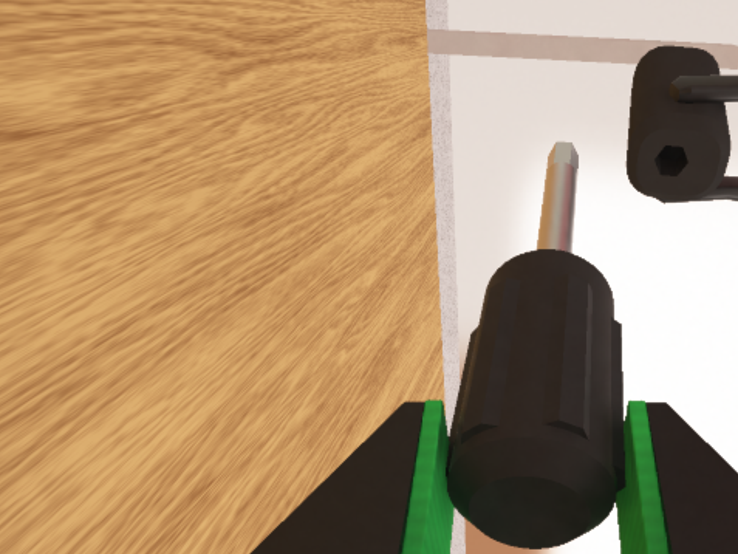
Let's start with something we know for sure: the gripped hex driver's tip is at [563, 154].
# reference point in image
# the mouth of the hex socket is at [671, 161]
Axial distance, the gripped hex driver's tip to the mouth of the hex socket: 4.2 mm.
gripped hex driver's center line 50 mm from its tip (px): [549, 299]
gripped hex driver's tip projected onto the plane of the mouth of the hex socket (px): [565, 145]

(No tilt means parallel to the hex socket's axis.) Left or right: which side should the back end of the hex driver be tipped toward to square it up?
Left

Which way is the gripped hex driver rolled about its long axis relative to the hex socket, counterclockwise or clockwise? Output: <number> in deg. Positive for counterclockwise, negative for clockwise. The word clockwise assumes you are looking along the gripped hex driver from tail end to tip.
2

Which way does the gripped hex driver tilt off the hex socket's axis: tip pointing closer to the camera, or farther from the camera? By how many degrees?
0°

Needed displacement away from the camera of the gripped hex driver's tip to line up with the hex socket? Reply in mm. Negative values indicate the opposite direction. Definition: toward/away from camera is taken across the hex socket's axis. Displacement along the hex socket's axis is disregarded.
2

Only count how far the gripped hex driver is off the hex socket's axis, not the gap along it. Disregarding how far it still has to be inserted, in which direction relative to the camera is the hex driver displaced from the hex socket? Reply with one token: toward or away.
toward

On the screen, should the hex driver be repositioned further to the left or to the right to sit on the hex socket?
It should be repositioned further to the right.

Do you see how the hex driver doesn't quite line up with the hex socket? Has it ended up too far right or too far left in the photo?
It's ended up too far left.
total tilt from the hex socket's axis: 3°
